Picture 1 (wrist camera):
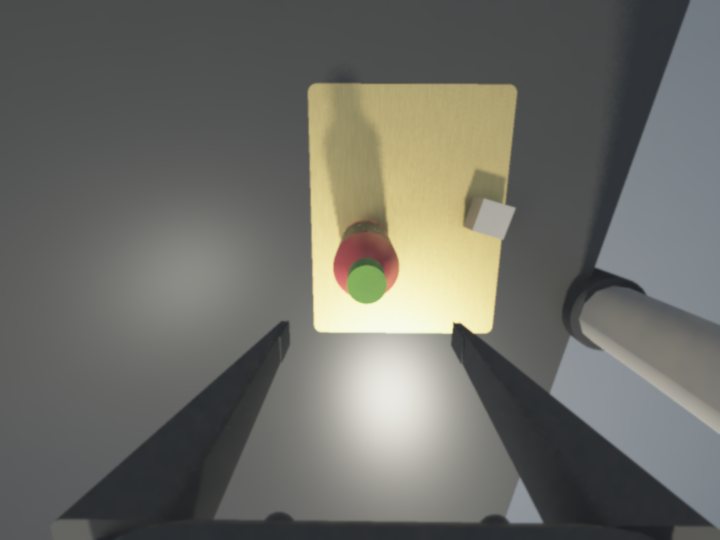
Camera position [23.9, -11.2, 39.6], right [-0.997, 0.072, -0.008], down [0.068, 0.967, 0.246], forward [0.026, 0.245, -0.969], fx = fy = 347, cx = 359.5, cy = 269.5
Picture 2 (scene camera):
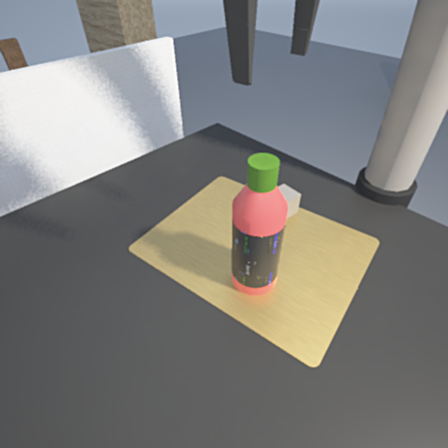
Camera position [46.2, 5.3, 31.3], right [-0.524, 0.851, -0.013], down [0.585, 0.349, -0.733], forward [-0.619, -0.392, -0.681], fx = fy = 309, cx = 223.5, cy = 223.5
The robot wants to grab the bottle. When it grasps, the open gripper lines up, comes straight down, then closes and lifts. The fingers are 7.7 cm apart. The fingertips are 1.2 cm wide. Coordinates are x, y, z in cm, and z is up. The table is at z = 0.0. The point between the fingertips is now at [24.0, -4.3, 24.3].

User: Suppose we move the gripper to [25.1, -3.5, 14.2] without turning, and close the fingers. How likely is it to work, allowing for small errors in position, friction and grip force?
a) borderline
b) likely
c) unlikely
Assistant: a
